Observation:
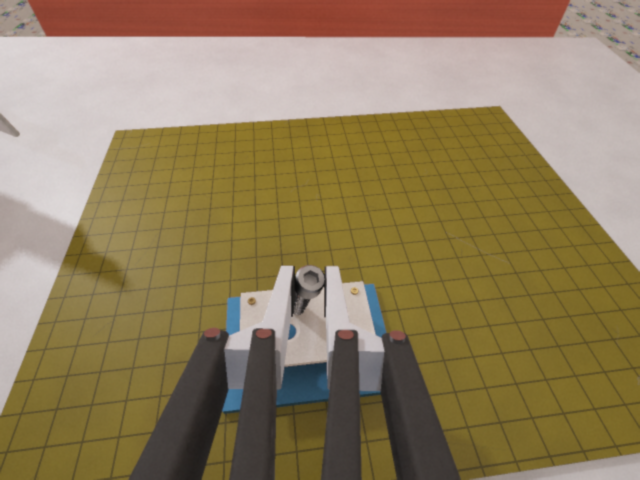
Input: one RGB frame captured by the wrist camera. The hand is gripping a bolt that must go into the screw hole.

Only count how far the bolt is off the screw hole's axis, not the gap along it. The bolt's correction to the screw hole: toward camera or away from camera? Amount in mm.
Toward camera, 10.5 mm.
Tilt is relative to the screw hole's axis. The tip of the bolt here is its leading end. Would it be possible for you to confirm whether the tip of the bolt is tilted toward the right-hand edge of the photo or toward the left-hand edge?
It is tilted toward the left-hand edge.
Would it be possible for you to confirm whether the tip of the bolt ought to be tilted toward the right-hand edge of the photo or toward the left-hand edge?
It ought to be tilted toward the right-hand edge.
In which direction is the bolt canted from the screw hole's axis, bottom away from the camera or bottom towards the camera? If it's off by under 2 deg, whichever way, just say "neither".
Away
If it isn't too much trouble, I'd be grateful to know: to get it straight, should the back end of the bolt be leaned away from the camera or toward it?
Away
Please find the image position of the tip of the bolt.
(297, 307)
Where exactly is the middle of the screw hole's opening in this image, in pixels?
(287, 330)
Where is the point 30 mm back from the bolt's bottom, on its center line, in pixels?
(308, 283)
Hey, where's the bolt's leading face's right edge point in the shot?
(305, 307)
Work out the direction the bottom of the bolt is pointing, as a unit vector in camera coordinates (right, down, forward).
[-0.21, 0.50, 0.84]
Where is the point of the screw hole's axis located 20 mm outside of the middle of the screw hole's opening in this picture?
(284, 308)
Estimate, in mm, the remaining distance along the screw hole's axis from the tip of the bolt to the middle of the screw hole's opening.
1.1 mm
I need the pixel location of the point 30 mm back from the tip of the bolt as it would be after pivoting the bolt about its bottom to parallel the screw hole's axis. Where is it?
(294, 272)
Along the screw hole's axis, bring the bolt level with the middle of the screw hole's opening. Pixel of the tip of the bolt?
(297, 308)
